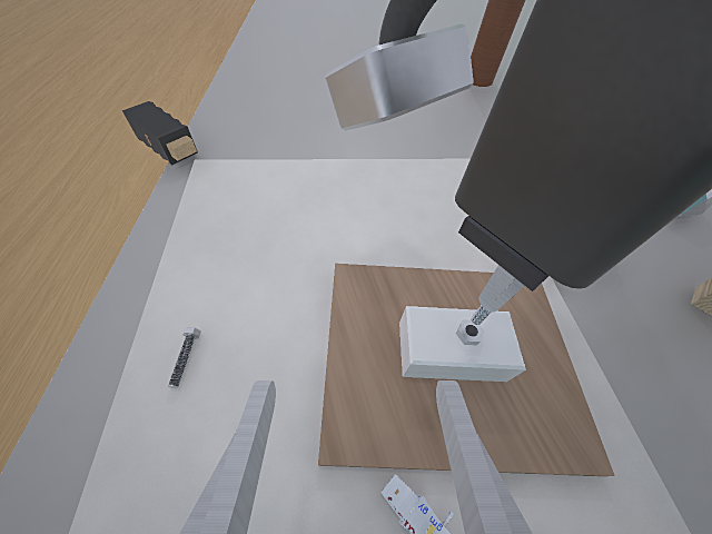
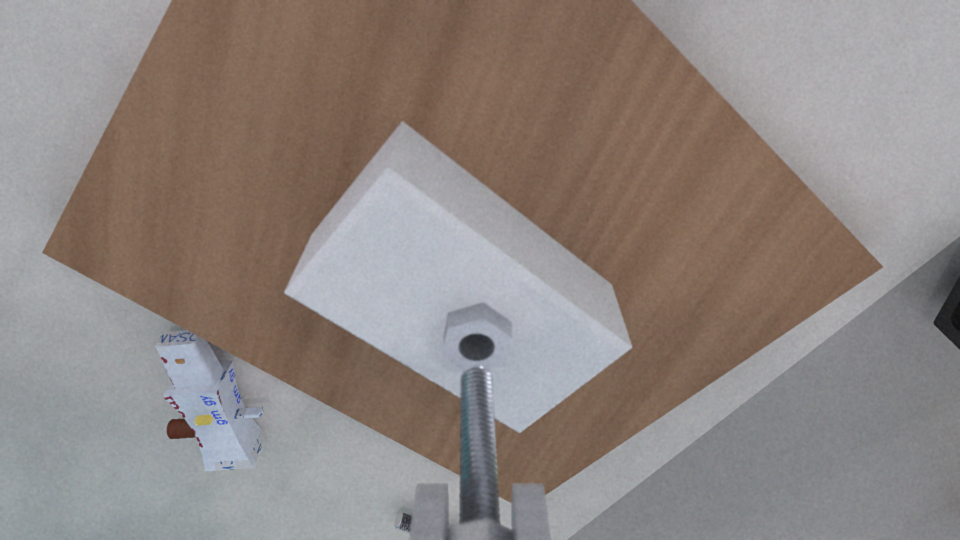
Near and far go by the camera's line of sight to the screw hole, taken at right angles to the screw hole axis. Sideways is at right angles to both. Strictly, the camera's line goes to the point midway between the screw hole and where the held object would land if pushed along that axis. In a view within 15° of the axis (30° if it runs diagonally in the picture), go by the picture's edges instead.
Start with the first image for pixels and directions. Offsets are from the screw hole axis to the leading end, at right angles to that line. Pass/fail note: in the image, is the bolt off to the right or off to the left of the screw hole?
Off to the left
